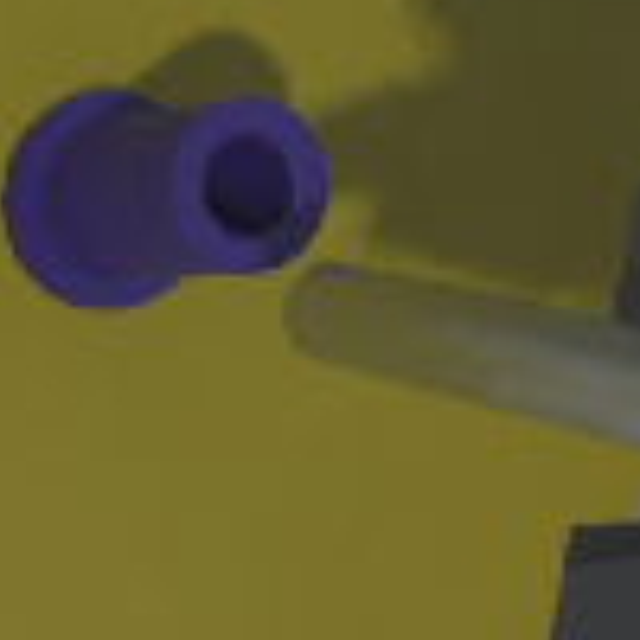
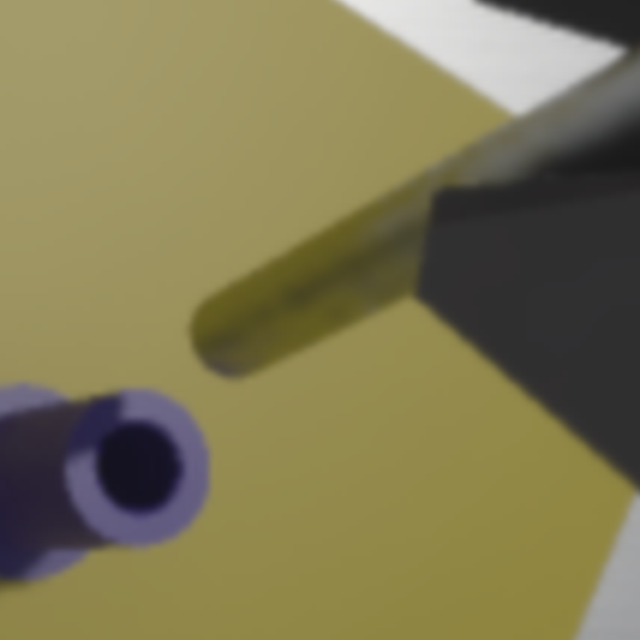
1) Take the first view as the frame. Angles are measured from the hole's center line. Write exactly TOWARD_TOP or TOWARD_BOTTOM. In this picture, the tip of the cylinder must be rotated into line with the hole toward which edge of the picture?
TOWARD_BOTTOM

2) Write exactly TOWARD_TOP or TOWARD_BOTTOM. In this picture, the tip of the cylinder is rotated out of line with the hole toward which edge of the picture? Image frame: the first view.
TOWARD_TOP

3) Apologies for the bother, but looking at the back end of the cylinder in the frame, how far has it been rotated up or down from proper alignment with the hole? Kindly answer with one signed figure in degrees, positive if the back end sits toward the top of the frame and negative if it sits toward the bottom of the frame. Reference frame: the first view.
-8°

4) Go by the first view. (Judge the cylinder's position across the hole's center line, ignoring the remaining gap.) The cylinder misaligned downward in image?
Yes

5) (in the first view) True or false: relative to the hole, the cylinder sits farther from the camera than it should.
False
